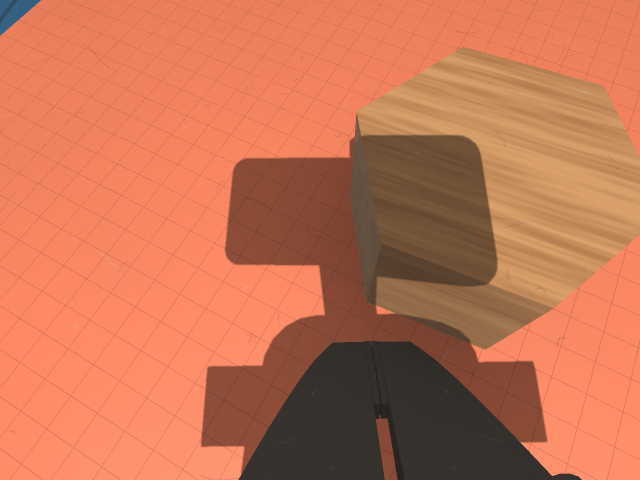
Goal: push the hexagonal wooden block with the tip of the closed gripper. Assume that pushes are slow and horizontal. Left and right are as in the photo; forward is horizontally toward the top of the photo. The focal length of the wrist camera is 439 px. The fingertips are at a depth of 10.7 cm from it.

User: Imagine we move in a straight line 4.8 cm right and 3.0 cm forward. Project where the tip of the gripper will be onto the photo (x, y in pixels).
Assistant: [542, 234]

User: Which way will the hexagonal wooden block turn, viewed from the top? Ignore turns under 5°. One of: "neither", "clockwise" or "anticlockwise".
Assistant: anticlockwise
